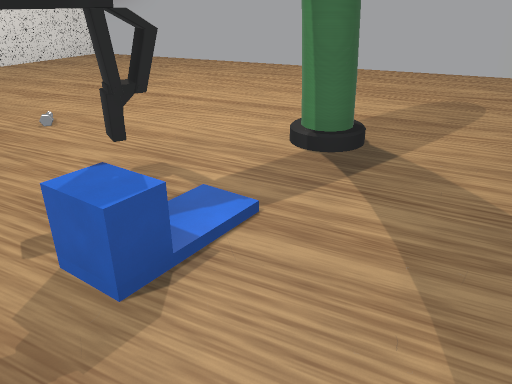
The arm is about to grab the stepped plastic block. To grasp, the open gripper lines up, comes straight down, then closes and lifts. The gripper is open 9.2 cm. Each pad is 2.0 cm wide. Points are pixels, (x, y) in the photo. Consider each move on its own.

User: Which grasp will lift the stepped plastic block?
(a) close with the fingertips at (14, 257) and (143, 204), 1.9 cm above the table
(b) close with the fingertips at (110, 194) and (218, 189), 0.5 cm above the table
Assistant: (a)

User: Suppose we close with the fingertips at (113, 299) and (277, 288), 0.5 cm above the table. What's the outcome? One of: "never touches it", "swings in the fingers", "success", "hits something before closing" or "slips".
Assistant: hits something before closing

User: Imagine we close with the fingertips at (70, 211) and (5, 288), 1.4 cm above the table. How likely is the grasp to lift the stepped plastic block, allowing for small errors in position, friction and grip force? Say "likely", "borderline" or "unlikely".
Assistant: unlikely

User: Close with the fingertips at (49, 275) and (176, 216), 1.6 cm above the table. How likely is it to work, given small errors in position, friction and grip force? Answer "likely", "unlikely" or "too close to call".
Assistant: likely

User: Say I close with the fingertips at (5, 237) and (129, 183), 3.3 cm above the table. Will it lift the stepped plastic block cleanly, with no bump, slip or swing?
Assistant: Yes.

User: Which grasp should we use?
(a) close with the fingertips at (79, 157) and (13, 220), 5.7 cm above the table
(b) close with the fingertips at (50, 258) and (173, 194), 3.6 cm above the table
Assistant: (b)
